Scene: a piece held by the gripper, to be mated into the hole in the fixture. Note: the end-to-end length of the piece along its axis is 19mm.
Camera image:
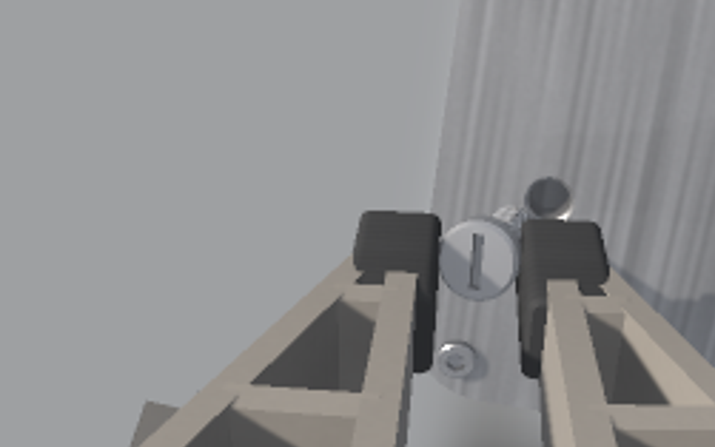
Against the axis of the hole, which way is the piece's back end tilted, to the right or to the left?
left

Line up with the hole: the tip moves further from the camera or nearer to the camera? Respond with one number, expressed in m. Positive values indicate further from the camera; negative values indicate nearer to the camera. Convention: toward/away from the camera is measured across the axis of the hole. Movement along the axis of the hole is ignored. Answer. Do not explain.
-0.0022

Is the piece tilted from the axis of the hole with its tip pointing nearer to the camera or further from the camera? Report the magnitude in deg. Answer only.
9 deg further

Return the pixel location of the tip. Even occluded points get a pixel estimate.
(512, 222)

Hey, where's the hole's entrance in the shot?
(549, 201)

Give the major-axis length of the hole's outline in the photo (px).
42

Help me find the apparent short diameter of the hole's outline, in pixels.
40

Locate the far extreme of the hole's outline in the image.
(547, 220)

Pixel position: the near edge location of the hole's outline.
(551, 181)

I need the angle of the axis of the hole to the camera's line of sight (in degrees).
19

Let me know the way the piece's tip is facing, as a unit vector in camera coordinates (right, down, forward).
[0.22, -0.15, 0.96]

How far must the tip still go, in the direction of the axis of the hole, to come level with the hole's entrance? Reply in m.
0.0020 m

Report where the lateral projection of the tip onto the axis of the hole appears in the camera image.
(549, 207)

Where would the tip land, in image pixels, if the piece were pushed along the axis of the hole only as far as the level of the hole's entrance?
(513, 215)

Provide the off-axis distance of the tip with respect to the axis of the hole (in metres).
0.0044
